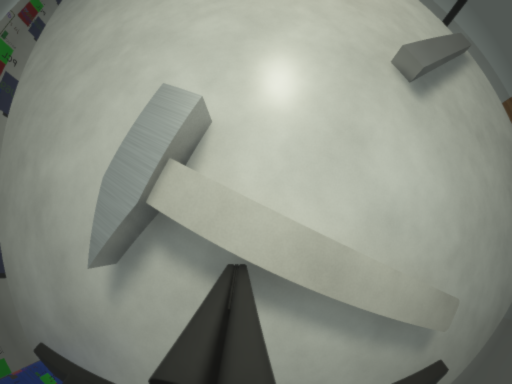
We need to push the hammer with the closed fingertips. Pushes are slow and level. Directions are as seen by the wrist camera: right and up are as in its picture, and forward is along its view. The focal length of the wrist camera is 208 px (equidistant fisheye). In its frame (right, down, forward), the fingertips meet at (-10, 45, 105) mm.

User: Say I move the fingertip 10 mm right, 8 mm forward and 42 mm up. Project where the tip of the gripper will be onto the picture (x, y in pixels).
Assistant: (256, 197)

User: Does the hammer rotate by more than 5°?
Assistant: Yes
